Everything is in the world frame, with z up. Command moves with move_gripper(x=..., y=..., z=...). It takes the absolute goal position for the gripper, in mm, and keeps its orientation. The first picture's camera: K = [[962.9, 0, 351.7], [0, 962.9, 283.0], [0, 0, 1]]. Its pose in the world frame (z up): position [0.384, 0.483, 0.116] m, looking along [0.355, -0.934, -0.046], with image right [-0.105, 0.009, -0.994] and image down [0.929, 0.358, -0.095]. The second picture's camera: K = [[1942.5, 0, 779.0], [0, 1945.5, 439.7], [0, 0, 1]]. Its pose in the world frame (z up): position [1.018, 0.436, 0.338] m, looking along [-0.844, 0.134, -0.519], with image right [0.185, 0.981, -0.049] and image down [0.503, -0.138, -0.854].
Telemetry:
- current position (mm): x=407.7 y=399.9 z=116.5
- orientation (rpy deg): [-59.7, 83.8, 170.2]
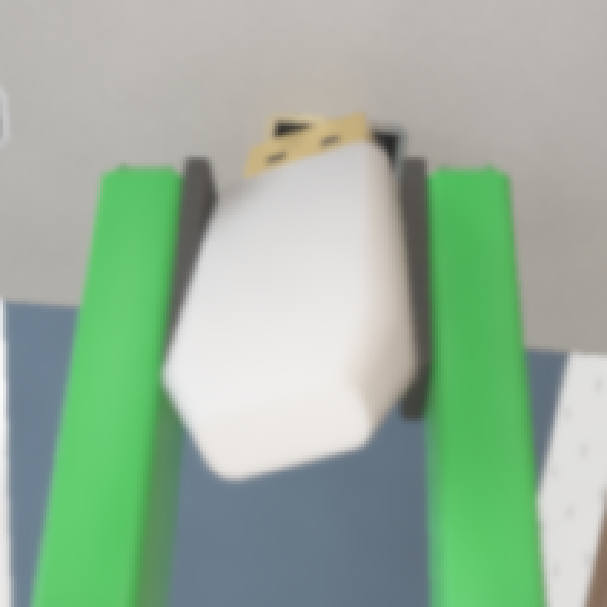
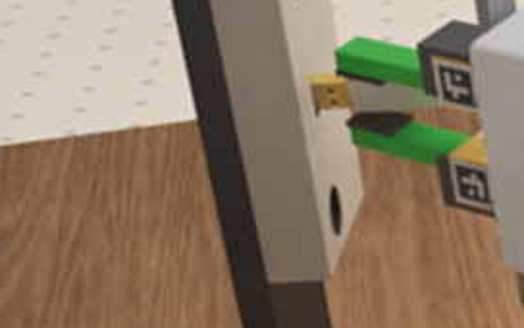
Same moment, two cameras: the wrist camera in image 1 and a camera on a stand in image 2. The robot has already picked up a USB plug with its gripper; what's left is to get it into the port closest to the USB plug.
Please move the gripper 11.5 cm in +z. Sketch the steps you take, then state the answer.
Now at x=407.7 y=399.9 z=116.5
Move by x=0.0 y=0.0 z=115.0
x: 407.7 + 0.0 = 407.7
y: 399.9 + 0.0 = 399.9
z: 116.5 + 115.0 = 231.5
=> move_gripper(x=407.7, y=399.9, z=231.5)
